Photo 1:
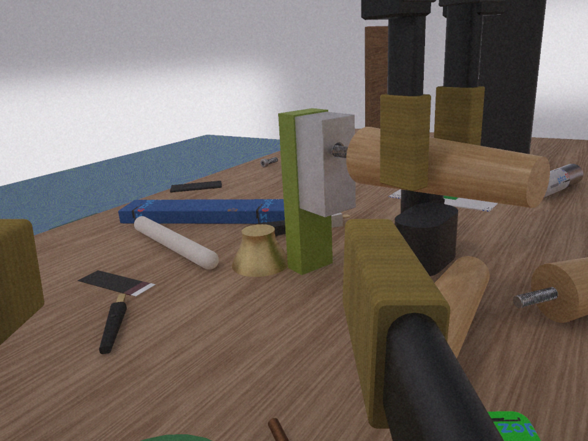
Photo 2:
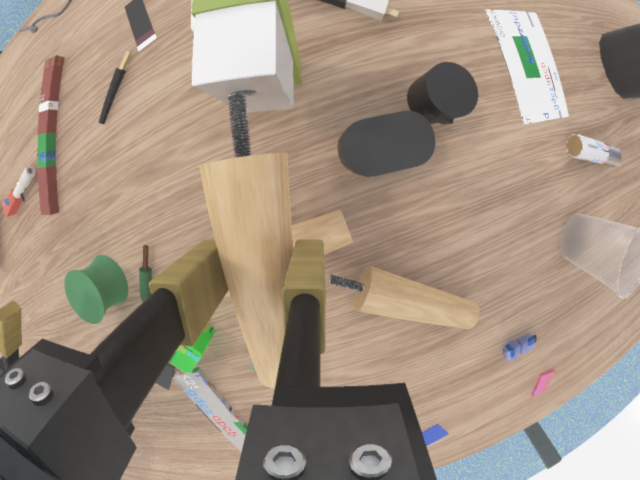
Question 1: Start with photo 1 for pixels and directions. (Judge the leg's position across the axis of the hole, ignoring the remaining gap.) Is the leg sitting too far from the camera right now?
No
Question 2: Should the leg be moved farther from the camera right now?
Yes
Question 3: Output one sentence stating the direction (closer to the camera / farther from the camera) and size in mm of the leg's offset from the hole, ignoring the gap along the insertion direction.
The leg is 2.5 mm closer to the camera.
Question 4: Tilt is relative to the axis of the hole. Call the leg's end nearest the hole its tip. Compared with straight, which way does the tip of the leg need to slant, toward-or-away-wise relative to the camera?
Away from the camera
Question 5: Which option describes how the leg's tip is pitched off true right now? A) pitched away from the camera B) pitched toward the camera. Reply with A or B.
B
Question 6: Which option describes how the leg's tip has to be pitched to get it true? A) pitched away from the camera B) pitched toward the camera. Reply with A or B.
A
